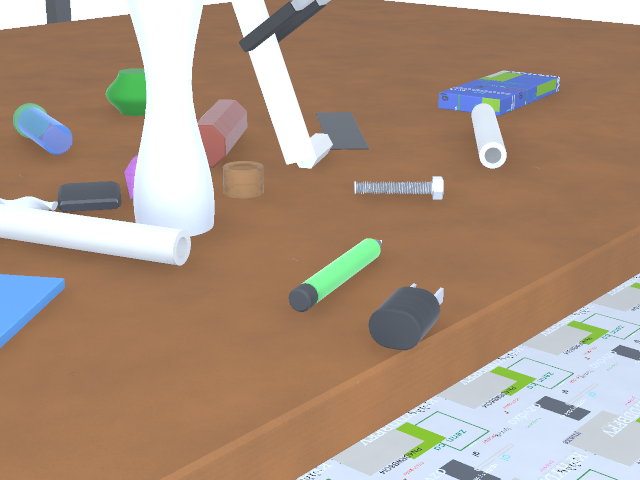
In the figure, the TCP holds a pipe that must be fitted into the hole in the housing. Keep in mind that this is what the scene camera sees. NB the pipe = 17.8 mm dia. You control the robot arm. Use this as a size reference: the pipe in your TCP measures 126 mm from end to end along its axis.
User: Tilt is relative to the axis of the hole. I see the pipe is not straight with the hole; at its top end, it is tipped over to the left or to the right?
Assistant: It is tipped to the left.
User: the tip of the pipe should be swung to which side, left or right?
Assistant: left
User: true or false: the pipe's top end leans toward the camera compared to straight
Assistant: false
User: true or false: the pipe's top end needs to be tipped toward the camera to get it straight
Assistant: true
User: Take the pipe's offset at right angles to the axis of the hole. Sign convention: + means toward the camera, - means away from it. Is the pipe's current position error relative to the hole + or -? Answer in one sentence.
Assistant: The error is +.
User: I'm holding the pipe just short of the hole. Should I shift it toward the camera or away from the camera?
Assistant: I should shift it away from the camera.
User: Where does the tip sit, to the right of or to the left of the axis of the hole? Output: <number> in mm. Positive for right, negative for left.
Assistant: 34.4
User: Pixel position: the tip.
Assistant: [300, 159]
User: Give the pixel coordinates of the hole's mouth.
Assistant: [243, 165]
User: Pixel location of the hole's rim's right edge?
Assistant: [258, 165]
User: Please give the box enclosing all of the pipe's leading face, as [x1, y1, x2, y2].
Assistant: [286, 154, 315, 164]
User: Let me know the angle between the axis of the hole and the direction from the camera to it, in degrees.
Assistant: 75.0°
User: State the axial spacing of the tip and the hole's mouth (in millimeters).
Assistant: 9.7 mm
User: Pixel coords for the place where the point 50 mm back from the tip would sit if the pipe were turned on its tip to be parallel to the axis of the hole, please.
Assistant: [300, 74]
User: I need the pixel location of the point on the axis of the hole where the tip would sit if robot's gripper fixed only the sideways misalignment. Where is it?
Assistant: [242, 150]
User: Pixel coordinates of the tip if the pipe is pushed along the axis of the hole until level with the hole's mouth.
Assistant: [300, 175]
